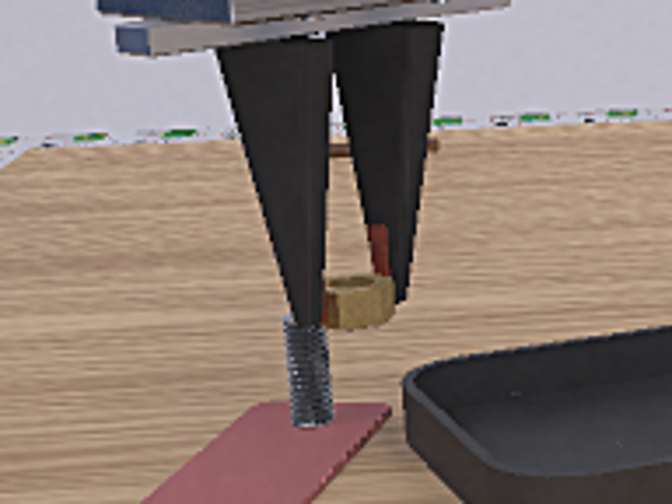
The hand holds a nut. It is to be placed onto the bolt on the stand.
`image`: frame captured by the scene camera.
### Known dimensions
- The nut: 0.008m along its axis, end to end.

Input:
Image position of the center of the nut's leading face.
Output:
(353, 320)
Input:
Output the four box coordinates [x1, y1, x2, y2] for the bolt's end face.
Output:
[281, 310, 325, 321]
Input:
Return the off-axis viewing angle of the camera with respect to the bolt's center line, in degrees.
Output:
76°
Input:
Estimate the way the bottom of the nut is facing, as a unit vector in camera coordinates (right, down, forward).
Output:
[0.03, 0.96, 0.27]
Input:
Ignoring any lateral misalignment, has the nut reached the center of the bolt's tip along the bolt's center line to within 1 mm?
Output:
Yes
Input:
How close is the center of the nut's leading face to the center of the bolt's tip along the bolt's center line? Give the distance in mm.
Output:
0.4 mm
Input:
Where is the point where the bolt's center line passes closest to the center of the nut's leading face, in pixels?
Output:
(303, 314)
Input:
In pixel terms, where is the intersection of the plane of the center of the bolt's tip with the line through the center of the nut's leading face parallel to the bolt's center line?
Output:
(353, 322)
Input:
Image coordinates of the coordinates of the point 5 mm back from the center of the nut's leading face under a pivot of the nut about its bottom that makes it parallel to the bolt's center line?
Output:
(352, 298)
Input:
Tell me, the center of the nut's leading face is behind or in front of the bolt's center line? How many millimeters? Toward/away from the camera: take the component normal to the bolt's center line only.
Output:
Can't tell exactly from this view: somewhere between 17.0 mm in front and 4.0 mm in front. A closer look or another angle would help.
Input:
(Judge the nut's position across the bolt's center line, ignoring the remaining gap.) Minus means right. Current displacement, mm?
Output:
-10.7 mm
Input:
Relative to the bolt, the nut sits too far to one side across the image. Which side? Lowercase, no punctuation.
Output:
right
